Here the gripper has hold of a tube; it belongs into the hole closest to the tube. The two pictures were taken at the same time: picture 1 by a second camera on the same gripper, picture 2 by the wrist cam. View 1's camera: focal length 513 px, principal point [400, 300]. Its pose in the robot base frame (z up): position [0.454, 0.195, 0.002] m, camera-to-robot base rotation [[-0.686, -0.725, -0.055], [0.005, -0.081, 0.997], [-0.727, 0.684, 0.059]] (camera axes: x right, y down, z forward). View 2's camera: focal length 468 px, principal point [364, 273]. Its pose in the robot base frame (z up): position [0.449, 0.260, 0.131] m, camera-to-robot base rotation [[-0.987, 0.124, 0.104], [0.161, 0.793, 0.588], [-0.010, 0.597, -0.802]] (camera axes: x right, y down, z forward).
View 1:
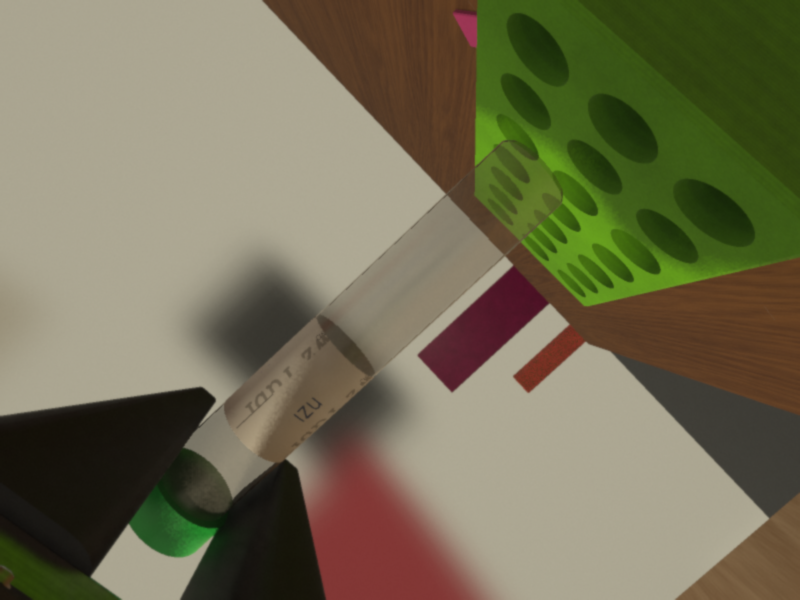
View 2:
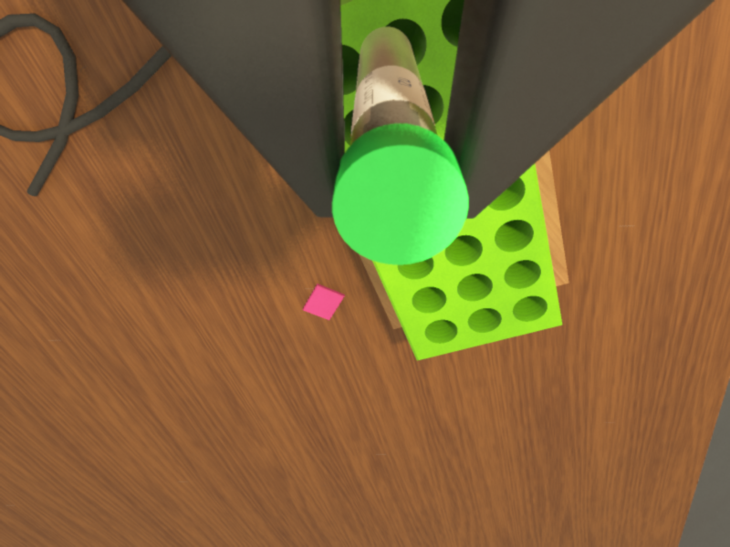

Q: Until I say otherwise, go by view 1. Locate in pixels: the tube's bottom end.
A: [534, 170]

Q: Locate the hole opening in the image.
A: [621, 129]

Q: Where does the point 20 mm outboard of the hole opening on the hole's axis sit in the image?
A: [542, 203]

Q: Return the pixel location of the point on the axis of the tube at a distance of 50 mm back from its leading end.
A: [341, 349]

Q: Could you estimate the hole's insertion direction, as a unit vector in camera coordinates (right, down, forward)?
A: [0.73, -0.68, -0.06]

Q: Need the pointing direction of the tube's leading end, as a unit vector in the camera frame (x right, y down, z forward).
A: [0.73, -0.68, -0.06]

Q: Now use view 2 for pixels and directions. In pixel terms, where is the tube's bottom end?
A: [385, 55]

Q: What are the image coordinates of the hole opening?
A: [402, 46]

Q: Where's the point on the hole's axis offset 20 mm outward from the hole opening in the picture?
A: [405, 59]

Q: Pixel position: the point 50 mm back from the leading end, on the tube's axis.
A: [390, 105]

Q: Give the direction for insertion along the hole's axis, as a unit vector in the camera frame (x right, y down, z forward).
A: [0.01, -0.60, 0.80]

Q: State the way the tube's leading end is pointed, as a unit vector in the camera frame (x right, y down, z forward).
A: [0.02, -0.60, 0.80]

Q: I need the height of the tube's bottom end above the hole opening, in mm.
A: 18 mm

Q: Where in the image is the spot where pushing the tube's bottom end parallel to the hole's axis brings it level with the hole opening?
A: [384, 43]

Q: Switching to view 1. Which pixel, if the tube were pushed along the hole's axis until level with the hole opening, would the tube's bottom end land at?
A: [604, 104]

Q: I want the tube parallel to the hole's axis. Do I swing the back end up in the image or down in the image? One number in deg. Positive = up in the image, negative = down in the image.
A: -0.4

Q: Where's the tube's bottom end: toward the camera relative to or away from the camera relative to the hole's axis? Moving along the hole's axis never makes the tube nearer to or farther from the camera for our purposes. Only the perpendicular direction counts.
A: toward
